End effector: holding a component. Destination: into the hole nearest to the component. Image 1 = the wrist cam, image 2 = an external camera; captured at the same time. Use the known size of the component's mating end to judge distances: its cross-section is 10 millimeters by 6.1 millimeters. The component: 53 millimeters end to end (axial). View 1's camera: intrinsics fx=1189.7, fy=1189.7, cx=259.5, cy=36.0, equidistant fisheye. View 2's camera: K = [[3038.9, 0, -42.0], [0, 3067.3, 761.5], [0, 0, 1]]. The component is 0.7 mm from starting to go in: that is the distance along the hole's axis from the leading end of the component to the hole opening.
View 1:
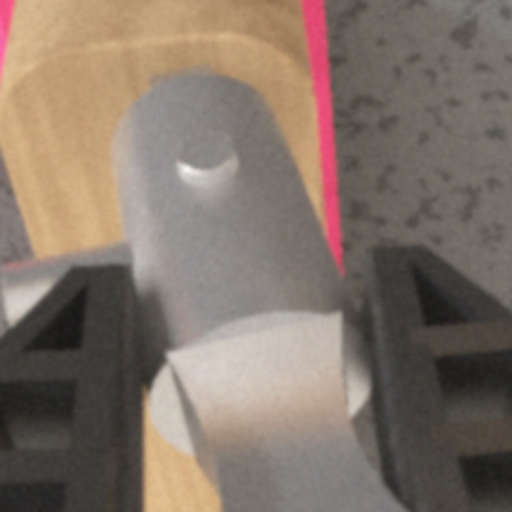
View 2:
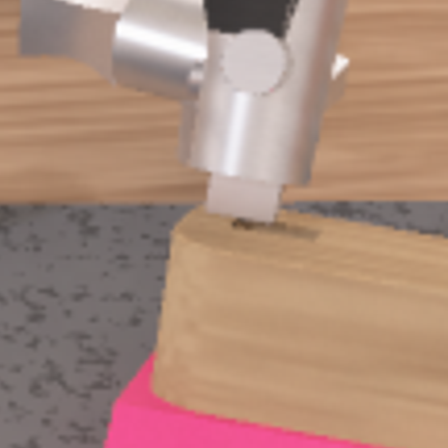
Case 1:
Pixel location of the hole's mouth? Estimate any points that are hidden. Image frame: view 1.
(192, 141)
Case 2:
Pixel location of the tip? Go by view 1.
(186, 107)
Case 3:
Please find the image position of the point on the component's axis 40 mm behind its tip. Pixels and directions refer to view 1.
(279, 444)
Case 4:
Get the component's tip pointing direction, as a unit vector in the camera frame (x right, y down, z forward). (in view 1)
[-0.22, -0.58, 0.78]
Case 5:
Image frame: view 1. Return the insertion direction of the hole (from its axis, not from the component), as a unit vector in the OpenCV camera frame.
[-0.06, -0.61, 0.79]
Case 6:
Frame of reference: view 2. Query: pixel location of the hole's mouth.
(276, 227)
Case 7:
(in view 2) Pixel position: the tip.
(241, 217)
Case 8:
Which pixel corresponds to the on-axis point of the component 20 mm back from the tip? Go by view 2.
(266, 74)
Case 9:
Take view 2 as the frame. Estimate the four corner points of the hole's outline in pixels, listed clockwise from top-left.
(241, 215), (318, 229), (311, 240), (233, 226)
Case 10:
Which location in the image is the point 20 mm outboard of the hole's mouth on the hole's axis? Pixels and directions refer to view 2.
(298, 87)
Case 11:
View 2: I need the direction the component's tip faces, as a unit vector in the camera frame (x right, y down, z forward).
[-0.16, 0.96, 0.25]
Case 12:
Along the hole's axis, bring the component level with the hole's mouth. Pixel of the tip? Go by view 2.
(240, 221)
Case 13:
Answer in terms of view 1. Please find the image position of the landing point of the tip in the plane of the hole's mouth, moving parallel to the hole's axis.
(186, 103)
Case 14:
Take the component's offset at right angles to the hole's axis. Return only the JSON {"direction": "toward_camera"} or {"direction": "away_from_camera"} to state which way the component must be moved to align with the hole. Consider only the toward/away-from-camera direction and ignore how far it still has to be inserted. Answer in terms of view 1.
{"direction": "away_from_camera"}
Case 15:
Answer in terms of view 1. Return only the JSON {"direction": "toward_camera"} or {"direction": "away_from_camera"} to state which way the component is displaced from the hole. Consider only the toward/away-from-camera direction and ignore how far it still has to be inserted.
{"direction": "toward_camera"}
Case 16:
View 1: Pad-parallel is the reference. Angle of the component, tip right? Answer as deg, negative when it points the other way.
-9
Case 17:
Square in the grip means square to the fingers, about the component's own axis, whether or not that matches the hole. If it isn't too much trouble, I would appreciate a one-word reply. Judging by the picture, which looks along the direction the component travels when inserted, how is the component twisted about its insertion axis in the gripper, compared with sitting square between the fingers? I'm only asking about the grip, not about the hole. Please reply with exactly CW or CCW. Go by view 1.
CCW
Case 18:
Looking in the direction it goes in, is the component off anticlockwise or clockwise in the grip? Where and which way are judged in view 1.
anticlockwise
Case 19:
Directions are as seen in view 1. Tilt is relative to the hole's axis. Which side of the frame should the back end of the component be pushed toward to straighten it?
Left
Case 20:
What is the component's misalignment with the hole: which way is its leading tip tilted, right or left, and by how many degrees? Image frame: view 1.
Left, 9 degrees
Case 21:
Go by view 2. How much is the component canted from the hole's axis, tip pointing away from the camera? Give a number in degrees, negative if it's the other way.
-9
